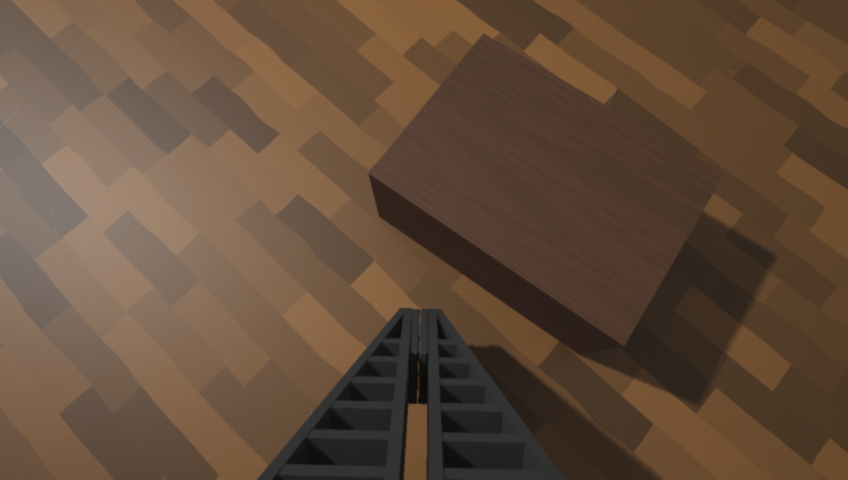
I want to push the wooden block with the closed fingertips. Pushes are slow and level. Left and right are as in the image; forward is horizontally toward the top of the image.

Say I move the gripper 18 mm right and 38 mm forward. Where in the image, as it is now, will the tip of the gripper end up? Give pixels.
(479, 203)

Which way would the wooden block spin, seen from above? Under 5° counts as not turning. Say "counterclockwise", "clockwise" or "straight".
clockwise

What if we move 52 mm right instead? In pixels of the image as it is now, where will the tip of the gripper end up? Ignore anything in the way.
(607, 332)
